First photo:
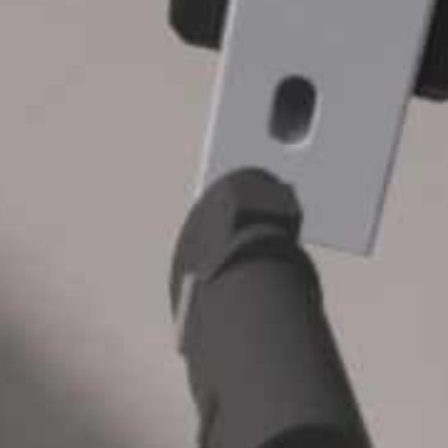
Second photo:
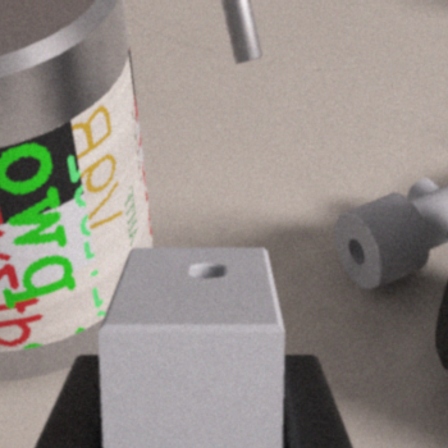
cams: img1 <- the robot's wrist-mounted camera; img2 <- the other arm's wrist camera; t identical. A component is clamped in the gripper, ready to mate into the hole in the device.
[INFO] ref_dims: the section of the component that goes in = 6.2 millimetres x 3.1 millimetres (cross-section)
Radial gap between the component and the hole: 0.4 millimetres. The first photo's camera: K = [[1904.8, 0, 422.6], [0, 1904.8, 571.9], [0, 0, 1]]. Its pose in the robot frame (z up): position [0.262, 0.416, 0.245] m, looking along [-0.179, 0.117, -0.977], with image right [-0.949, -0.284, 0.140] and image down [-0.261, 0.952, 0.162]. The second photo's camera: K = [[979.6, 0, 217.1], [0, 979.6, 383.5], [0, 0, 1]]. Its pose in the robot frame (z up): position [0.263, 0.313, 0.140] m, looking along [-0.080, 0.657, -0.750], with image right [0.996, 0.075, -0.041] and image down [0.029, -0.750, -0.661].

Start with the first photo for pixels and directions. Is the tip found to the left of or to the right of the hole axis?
left

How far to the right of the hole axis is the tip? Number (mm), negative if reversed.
-5

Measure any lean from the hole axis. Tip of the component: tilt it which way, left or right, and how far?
14° to the right

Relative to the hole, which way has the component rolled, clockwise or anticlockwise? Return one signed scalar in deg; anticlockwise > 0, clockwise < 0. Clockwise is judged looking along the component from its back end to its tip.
0
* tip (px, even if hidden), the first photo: [220, 218]
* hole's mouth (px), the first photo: [293, 112]
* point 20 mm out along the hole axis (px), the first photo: [277, 207]
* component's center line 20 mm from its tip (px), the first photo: [256, 343]
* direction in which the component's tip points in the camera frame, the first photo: [-0.22, -0.61, 0.76]
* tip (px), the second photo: [248, 59]
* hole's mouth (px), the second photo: [208, 270]
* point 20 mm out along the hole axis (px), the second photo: [207, 94]
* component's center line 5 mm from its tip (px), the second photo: [238, 12]
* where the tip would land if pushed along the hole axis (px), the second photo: [246, 269]
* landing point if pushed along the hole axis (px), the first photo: [244, 105]

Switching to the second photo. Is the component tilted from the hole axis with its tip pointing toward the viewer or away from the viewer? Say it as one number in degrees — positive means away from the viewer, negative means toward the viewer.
1
